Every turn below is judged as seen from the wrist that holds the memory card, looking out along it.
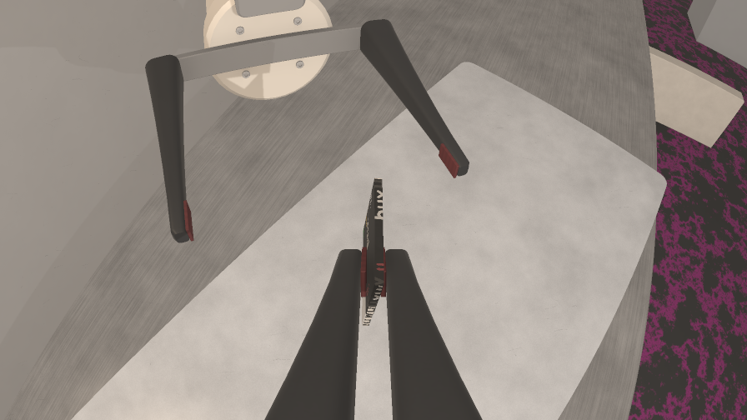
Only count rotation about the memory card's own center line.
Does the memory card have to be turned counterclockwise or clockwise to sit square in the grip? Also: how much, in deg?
Counterclockwise, 8°
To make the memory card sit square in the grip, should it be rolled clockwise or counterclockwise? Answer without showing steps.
Counterclockwise
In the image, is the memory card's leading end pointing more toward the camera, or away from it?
Away
